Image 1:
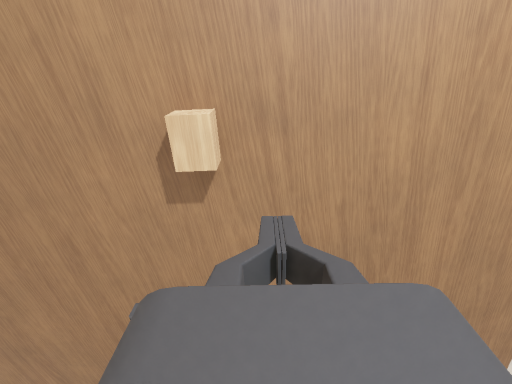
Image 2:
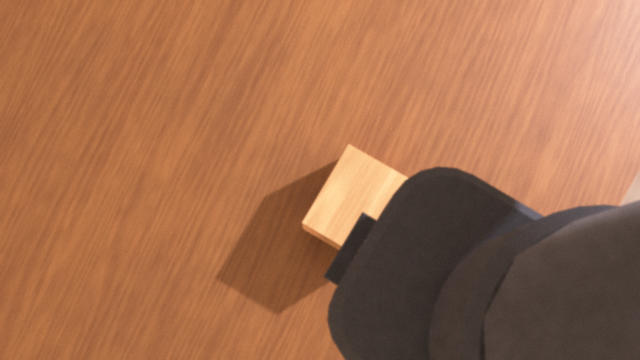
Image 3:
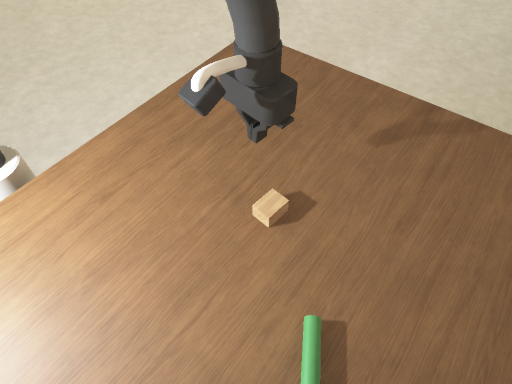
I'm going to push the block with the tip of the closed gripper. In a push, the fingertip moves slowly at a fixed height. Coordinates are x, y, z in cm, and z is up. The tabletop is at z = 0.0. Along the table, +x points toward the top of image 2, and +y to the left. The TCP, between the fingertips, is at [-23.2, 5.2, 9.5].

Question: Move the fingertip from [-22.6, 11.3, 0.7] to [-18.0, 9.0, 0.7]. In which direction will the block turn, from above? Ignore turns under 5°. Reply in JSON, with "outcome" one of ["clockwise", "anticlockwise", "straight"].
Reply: {"outcome": "straight"}
